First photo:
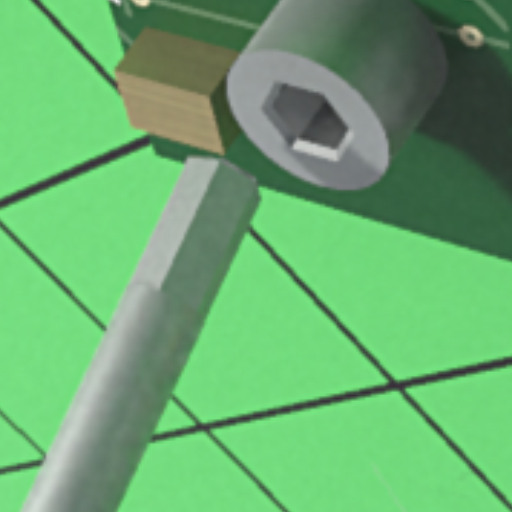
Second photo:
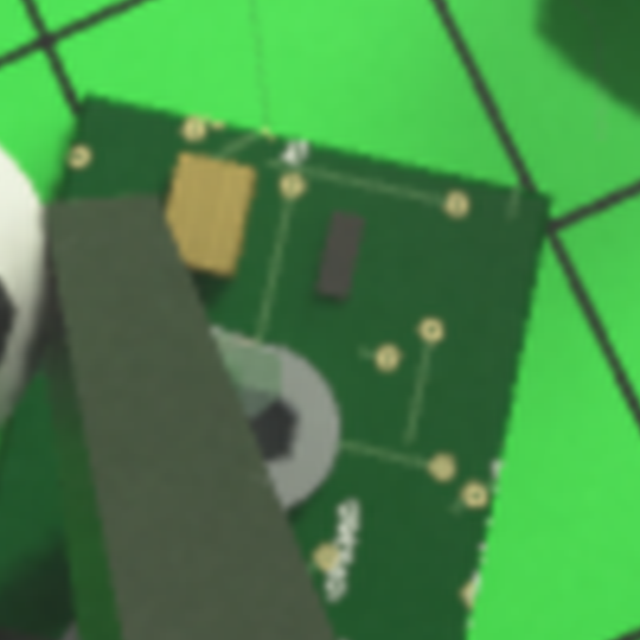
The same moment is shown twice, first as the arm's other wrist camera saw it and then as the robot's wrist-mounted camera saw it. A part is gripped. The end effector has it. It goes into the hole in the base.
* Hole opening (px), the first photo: (306, 121)
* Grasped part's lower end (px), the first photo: (227, 173)
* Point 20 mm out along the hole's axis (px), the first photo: (151, 339)
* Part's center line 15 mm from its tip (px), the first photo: (134, 371)
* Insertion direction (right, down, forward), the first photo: [0.54, -0.78, 0.33]
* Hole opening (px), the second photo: (255, 427)
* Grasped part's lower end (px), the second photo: (250, 378)
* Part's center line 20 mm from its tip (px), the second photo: (152, 354)
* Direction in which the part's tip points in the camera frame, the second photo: [0.39, 0.26, 0.88]
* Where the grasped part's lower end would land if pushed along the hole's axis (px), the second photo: (253, 380)
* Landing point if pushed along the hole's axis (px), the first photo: (266, 119)

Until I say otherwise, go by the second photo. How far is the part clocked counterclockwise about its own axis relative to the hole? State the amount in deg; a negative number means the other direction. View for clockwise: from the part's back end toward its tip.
17

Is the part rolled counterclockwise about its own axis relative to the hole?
Yes

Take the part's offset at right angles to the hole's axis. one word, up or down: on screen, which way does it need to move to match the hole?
down

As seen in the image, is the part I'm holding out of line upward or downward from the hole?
upward

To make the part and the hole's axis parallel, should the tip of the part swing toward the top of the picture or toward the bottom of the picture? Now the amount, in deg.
2 degrees up

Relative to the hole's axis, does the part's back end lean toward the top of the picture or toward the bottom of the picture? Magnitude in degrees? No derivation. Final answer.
2 degrees up

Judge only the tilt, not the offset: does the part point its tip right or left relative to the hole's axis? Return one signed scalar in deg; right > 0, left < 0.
17

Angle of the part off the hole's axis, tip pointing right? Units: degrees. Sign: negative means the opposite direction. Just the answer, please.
17

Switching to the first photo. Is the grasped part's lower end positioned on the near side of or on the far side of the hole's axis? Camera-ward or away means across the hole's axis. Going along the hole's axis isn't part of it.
Far side

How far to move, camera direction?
3 mm toward the camera.

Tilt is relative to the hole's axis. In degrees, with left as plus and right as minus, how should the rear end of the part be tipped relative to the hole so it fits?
+10°

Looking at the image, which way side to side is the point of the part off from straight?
Left
